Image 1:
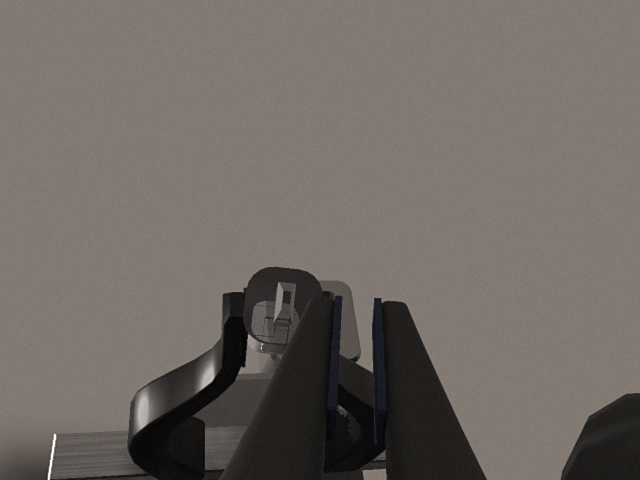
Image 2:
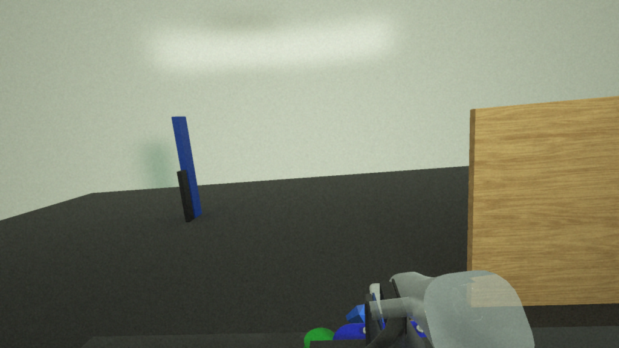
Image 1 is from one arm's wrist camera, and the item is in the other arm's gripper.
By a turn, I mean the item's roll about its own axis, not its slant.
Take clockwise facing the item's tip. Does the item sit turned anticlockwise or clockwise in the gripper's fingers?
Clockwise

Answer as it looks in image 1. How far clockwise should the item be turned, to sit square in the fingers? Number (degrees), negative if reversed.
-8

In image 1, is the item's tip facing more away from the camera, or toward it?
Toward

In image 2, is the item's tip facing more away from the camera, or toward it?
Away

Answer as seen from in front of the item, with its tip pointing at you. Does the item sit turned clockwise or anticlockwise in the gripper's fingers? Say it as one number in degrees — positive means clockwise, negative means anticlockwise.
8

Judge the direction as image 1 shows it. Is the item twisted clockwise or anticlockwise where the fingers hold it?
Clockwise
